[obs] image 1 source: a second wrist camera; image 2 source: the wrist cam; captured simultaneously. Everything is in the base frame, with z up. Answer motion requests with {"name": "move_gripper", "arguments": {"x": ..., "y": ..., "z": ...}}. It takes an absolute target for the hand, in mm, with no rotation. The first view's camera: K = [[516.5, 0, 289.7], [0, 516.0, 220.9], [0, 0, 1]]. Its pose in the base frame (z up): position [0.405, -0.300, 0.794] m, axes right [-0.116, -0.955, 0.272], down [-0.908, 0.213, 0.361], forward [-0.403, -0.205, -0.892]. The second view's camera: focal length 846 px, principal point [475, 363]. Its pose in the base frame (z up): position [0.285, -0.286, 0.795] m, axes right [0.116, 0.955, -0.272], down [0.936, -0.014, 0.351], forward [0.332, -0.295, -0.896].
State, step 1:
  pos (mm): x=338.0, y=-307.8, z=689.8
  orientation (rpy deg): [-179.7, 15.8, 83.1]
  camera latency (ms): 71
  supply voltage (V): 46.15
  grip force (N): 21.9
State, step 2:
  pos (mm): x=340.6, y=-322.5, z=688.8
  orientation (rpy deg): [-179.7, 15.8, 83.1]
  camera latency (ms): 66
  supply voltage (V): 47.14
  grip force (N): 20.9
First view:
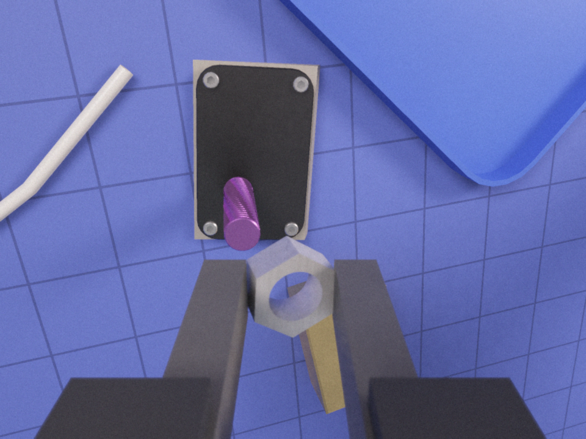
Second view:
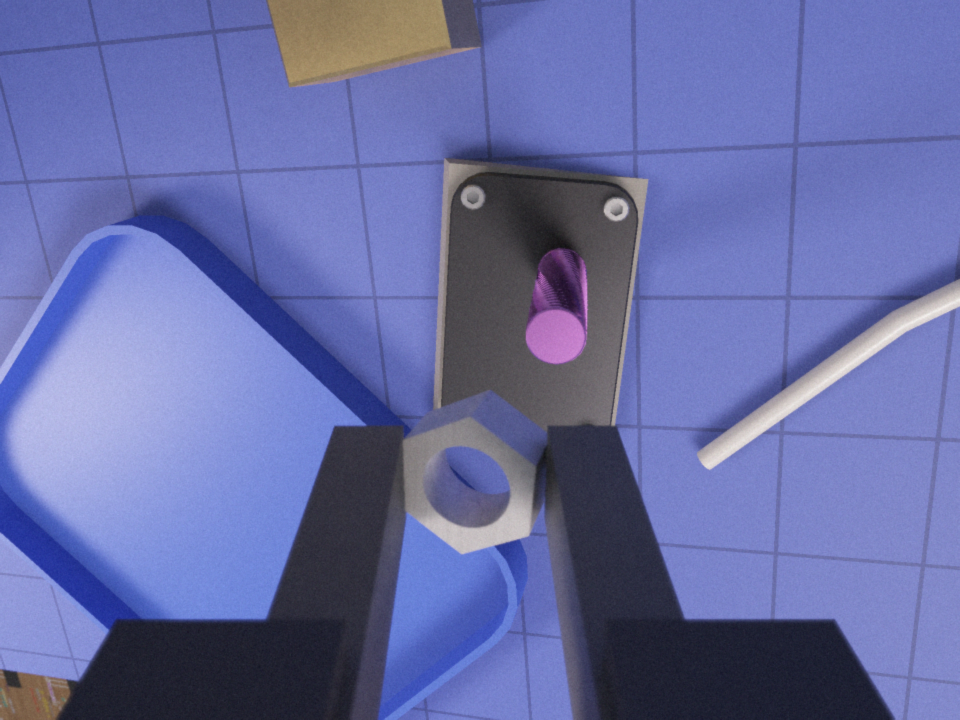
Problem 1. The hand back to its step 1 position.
{"name": "move_gripper", "arguments": {"x": 338.0, "y": -307.8, "z": 689.8}}

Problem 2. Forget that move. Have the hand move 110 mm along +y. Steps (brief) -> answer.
Now at x=340.6, y=-322.5, z=688.8
Move by x=0.0, y=110.0, z=0.0
x: 340.6 + 0.0 = 340.6
y: -322.5 + 110.0 = -212.5
z: 688.8 + 0.0 = 688.8
=> {"name": "move_gripper", "arguments": {"x": 340.6, "y": -212.5, "z": 688.8}}
